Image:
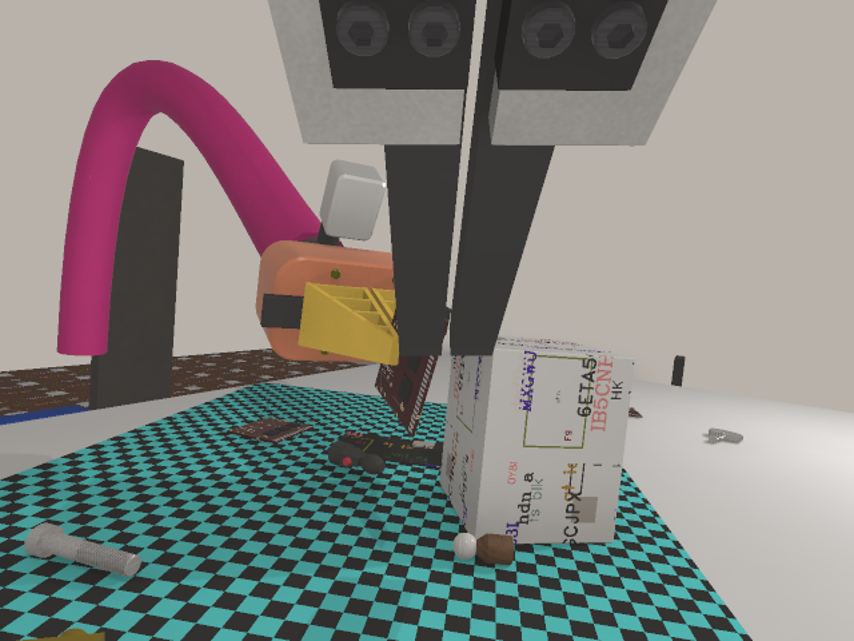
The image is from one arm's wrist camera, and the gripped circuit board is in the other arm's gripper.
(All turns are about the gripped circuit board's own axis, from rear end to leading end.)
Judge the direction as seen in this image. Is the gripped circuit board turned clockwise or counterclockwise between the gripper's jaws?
clockwise
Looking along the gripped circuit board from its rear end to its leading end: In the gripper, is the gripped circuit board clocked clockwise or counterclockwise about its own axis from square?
counterclockwise
